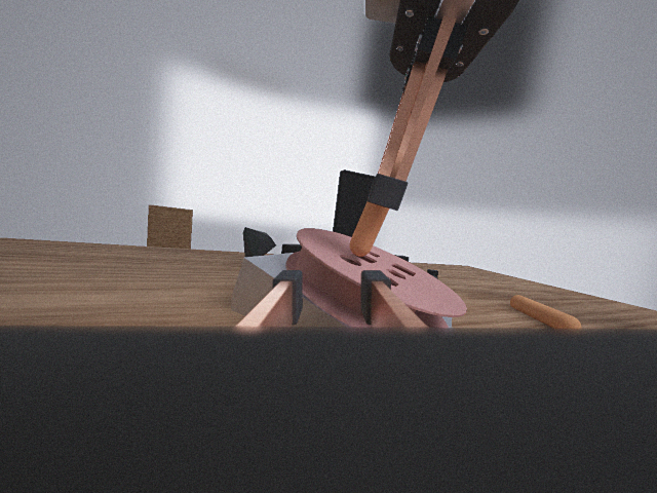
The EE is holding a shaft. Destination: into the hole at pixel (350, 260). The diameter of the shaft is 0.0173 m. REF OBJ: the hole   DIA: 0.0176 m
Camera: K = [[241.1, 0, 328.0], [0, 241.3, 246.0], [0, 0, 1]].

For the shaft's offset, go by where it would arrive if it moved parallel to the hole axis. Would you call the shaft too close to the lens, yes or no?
No

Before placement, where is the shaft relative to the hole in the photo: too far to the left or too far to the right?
It's too far to the right.

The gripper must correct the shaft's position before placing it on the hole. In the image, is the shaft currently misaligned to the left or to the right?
To the right

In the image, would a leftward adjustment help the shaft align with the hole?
Yes
